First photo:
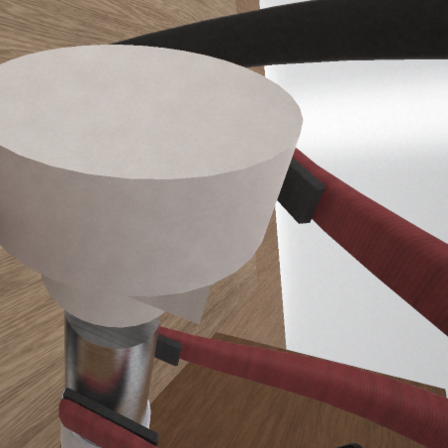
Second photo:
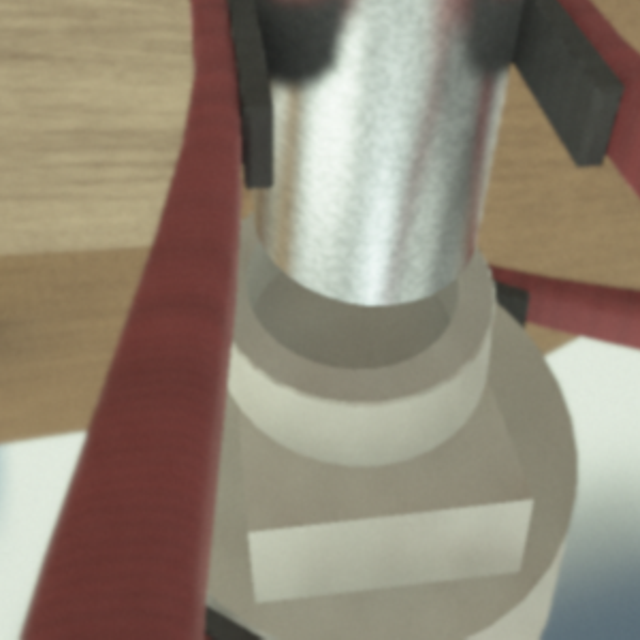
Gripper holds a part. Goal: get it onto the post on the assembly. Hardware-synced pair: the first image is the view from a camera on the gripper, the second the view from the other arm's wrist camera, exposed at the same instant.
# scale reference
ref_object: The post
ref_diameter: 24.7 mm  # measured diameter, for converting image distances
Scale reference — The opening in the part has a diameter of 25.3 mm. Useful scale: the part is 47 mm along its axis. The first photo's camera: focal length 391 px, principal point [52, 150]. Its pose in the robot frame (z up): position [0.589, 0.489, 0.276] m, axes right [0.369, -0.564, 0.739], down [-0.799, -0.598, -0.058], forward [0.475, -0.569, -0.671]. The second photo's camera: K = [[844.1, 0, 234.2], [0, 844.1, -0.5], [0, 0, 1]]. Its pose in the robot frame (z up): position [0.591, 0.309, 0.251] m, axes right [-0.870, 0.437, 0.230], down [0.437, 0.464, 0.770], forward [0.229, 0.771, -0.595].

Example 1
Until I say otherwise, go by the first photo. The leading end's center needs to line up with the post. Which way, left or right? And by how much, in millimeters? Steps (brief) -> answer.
Leading end at [109, 266], post at [111, 305]
Gap along the axis ≈ 12.3 mm
Pushed straight on, it lands at [107, 301]
Its miss has a component of 4.8 px left
Scale that way ≈ 3.91 px/mm
Offset = 4.8 / 3.91 = 1.2 mm
Answer: Right, 1.2 mm

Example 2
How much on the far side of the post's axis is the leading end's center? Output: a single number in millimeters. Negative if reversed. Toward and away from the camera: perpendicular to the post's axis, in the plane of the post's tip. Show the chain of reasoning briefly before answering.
The first photo: leading end at [109, 266], post at [111, 305]
The second photo: leading end at [350, 277], post at [363, 212]
Let g be the gap along the axis, d the offset away from the first photo's camera, and s the offset to the right in the first photo
s ≈ -1.2 mm
In the first photo it looks 8.8 mm out along the axis: 0.66 g + 0.75 d + 0.01 s = 8.8
In the second photo it looks -0.9 mm across the axis (right is positive): -1.0 d - 0.03 s = -0.9
Solving: g = 12.3 mm, d = 0.9 mm
Answer: 0.9

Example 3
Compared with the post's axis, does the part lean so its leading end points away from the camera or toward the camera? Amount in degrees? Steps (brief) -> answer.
If it were straight, the part would be seen about 46° from end-on
It's seen about 43° from end-on
Its rear end leans 46 - 43 = 3° toward the camera, so its leading end points away from the camera
Answer: Away, 3°

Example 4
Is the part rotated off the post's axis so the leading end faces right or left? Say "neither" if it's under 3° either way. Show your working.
Leading end at [109, 266]
30 mm back along its center line: [117, 164]
If it were straight, that would be at [115, 159]
The difference has a component of 2.7 px right
At about 4.85 px/mm, that's 2.7 / 4.85 = 0.6 mm
Its rear end leans asin(0.6 / 30) = 1° that way, so its leading end points left
Answer: neither
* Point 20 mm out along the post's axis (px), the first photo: [115, 245]
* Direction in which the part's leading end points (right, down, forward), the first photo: [0.01, 0.86, 0.51]
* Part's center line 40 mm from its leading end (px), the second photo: [349, 471]
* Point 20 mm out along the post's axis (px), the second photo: [353, 328]
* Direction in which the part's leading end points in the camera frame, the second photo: [-0.06, -0.86, -0.50]
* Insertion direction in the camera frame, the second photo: [-0.01, -0.85, -0.53]
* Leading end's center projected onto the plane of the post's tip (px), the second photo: [356, 203]

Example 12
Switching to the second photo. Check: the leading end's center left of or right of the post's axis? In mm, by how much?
Left, 0.9 mm

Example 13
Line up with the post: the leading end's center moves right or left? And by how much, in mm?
Right, 0.9 mm
